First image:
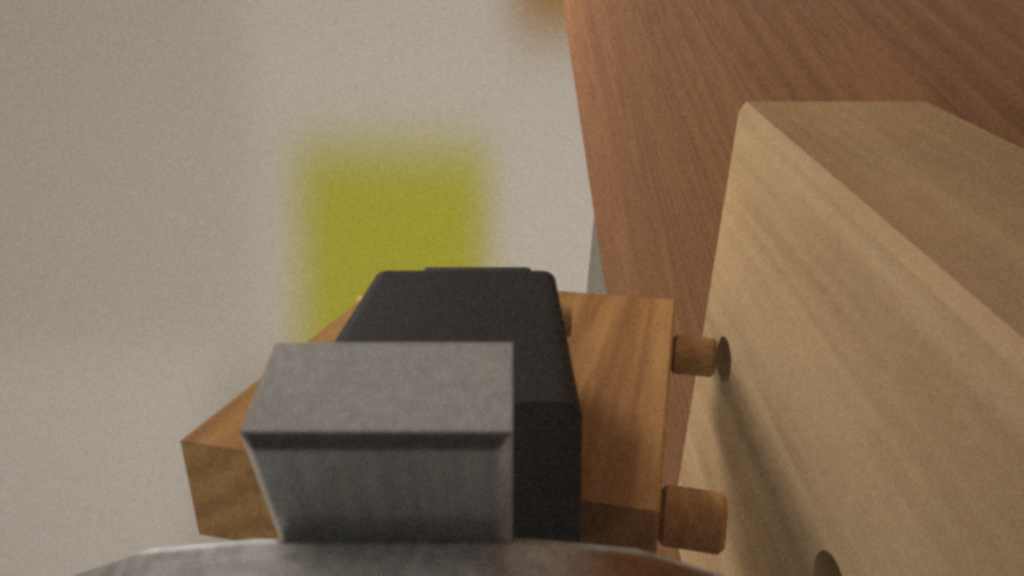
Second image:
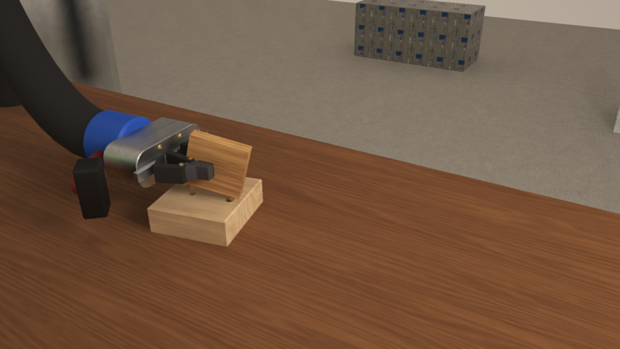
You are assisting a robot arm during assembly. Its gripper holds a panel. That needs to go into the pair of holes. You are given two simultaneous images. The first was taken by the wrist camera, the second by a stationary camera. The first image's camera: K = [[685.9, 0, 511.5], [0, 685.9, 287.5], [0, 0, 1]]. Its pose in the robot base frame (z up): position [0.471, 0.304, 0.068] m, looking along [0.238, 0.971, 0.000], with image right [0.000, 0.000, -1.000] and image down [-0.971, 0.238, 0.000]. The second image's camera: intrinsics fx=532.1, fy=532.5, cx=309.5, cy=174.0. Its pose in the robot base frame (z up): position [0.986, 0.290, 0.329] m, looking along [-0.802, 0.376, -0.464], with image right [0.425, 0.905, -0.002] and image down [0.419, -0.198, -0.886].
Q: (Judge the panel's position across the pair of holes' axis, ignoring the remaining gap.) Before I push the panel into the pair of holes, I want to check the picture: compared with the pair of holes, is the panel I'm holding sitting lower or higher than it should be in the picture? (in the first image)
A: higher
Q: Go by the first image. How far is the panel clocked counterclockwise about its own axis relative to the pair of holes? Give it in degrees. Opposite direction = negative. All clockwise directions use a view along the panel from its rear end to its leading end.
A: 9
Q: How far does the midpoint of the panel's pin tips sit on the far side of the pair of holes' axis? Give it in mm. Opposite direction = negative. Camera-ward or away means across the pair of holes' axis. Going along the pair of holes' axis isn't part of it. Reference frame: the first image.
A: 1
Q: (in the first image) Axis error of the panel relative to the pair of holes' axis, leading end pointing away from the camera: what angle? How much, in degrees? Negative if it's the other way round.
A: -12
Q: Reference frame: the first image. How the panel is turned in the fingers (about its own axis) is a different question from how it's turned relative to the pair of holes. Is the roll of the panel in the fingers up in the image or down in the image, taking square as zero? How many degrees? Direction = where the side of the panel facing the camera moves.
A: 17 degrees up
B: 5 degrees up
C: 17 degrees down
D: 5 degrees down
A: A
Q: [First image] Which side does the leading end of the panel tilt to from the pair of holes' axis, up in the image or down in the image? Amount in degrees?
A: 7 degrees down
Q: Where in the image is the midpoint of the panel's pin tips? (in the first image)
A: (718, 423)
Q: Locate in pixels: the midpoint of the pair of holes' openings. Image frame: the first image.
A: (765, 450)
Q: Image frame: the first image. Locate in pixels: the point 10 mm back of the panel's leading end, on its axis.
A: (650, 415)
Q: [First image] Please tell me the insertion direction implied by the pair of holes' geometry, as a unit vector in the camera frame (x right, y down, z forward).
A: [1.00, 0.00, 0.00]
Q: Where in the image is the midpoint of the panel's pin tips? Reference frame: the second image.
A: (211, 193)
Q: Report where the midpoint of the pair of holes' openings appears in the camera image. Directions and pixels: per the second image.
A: (210, 197)
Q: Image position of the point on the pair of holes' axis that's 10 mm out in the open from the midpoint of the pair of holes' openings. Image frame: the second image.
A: (209, 189)
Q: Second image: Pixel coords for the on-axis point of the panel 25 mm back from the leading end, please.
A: (215, 174)
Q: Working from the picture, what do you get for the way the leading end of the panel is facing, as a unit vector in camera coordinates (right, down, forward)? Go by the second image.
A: [-0.24, 0.85, 0.47]
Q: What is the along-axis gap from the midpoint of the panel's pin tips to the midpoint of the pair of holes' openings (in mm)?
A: 7
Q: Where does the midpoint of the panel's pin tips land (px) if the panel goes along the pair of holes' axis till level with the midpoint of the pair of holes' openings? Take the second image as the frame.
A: (212, 198)
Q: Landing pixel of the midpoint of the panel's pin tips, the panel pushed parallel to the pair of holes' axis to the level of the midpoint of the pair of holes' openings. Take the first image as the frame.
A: (762, 423)
